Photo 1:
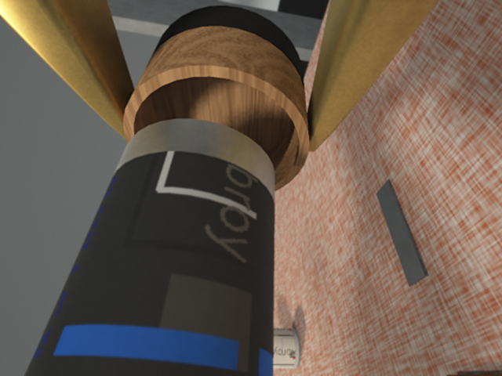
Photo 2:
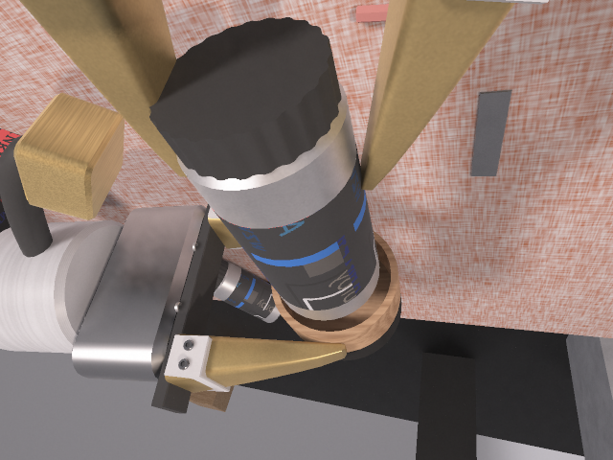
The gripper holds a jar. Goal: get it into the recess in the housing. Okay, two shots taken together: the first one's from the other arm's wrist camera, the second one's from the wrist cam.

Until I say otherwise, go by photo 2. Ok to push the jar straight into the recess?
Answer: Not yet. Shift the jar 3 mm away from the viewer. Then guide it straight in.

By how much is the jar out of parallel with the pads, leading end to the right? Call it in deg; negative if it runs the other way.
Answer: 15.3
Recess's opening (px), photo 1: [217, 149]
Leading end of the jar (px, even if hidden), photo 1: [202, 172]
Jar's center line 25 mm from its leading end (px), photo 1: [187, 243]
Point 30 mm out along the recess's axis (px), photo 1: [203, 226]
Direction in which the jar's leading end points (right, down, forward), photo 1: [0.06, -0.79, 0.62]
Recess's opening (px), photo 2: [332, 274]
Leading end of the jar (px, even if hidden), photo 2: [327, 271]
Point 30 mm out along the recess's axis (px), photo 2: [318, 242]
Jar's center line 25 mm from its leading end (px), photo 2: [314, 243]
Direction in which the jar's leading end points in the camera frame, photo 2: [0.25, 0.55, 0.80]
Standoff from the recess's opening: 10 mm
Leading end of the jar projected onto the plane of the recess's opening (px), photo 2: [332, 281]
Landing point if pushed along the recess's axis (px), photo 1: [206, 148]
